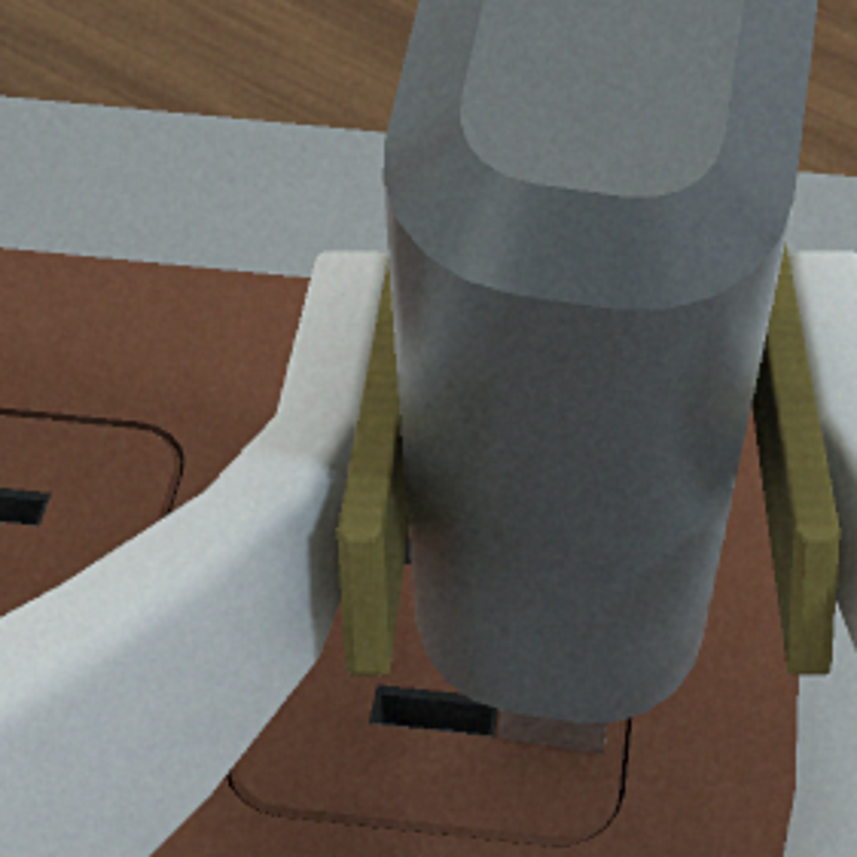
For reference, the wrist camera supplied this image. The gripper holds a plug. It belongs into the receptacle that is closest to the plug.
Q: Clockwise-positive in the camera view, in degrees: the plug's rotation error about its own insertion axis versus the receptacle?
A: 2.3°
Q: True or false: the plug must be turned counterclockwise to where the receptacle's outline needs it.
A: True
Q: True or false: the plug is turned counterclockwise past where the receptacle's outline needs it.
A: False
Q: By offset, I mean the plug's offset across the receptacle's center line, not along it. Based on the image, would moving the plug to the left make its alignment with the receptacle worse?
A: No
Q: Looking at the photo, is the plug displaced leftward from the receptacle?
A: No
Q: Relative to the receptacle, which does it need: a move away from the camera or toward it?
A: away
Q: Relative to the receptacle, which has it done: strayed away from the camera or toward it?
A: toward
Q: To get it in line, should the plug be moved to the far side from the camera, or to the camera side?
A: To the far side from the camera, 2.2 mm.
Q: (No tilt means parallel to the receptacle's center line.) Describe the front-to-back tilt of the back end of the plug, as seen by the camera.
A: Leaning toward the camera
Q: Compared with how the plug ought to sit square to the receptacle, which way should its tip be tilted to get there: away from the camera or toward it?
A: Toward it
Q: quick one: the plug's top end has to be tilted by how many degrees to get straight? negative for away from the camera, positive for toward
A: -15.1°
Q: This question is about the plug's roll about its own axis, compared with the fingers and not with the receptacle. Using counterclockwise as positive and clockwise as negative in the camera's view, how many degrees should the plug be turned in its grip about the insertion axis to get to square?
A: +8.5°
